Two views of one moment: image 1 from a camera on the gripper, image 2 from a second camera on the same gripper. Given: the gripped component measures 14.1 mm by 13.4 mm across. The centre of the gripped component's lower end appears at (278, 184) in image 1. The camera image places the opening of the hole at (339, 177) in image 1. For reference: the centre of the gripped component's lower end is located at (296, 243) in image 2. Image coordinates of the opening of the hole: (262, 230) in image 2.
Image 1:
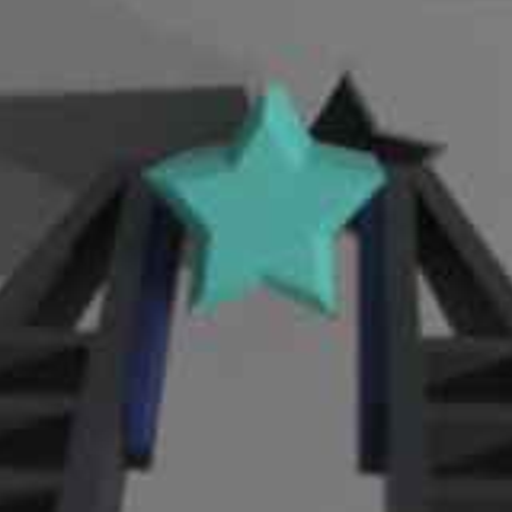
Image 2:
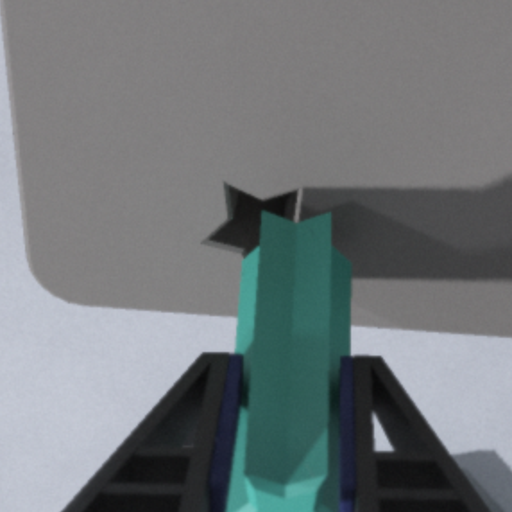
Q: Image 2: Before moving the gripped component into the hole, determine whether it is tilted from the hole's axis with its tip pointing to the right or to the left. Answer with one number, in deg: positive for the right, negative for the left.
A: -5
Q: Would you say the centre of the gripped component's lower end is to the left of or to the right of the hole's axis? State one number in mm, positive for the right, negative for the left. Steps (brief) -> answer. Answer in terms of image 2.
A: Tip at (296, 243), hole at (262, 230)
Gap along the axis ≈ 2.7 mm
Pushed straight in, it lands at (298, 231)
Its miss has a component of 35.8 px to the right
Scale that way ≈ 7.71 px/mm
Offset = 35.8 / 7.71 = 4.6 mm
=> +4.6
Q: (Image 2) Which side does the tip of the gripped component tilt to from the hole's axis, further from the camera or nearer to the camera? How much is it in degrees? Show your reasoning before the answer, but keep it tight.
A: If it were straight, the gripped component would be seen about 33° from end-on
It's seen about 40° from end-on
Its back end leans 40 - 33 = 7° further from the camera, so its tip points nearer to the camera
=> 7 degrees nearer
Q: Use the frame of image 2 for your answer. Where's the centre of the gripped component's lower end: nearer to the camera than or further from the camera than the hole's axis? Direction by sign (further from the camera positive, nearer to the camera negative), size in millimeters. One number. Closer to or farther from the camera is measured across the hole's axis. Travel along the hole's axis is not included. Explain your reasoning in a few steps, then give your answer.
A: Tip at (296, 243), hole at (262, 230)
Gap along the axis ≈ 2.7 mm
Pushed straight in, it lands at (298, 231)
Its miss has a component of 5.9 px nearer to the camera
Scale that way ≈ 6.53 px/mm
Offset = 5.9 / 6.53 = 0.9 mm
=> -0.9
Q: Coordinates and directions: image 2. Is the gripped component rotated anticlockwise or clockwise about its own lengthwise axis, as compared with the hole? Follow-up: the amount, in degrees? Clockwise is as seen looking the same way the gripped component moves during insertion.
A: 1 degree anticlockwise
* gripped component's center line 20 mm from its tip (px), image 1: (272, 196)
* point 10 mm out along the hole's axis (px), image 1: (349, 199)
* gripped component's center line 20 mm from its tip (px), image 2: (292, 351)
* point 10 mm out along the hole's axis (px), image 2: (253, 273)
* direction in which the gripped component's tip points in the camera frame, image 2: [0.02, -0.70, 0.71]
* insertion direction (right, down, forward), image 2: [0.08, -0.61, 0.79]
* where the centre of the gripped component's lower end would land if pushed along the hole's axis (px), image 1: (277, 178)
